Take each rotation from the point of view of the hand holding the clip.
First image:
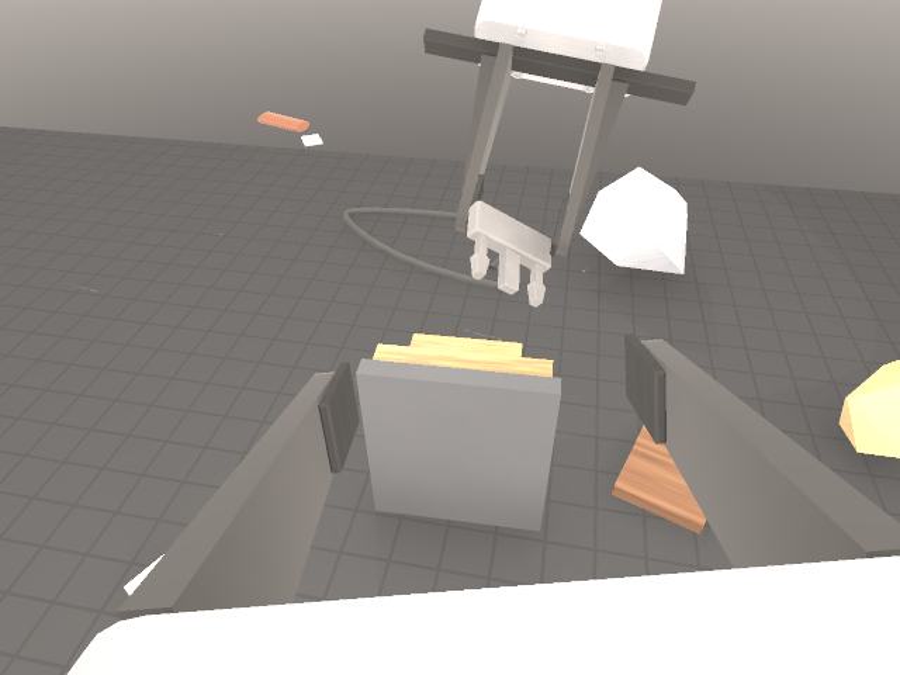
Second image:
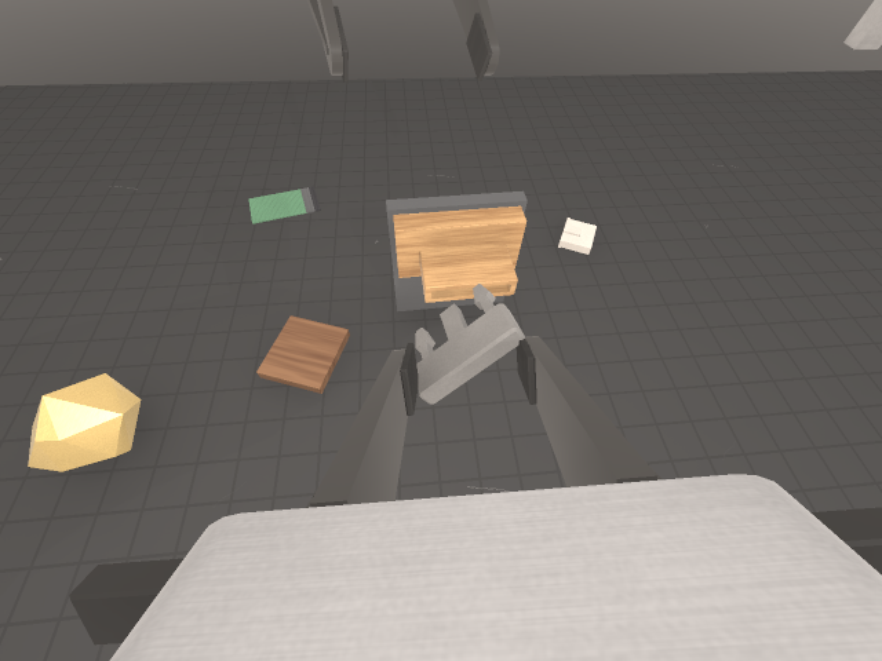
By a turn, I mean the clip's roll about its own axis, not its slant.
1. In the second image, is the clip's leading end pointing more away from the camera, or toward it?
Away

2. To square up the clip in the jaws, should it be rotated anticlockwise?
No
